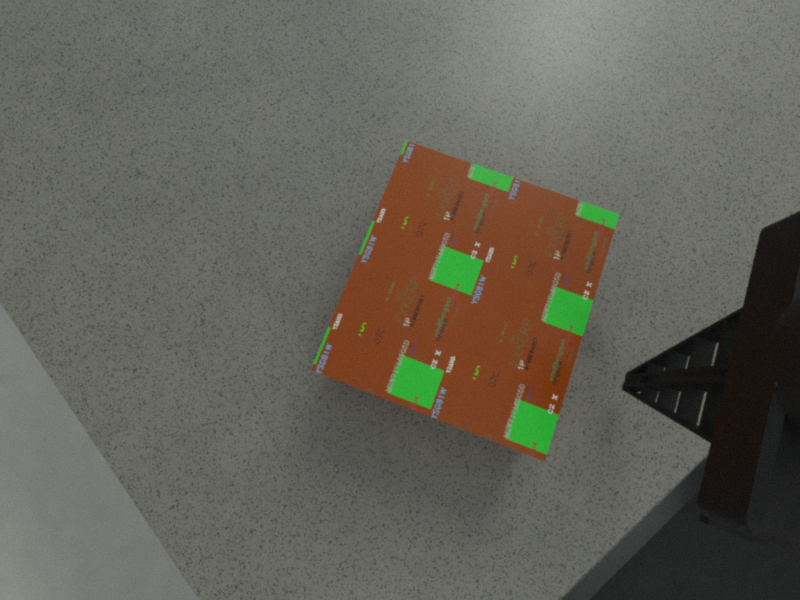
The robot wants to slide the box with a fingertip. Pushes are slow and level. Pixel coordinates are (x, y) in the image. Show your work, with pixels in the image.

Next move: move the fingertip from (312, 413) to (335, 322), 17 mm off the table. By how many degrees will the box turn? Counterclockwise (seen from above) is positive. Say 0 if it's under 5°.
Center of mass: (464, 298)
Looking along the push, its line passes 73 mm left of the center of mass.
Pushing on the left turns it clockwise.
Answer: -19
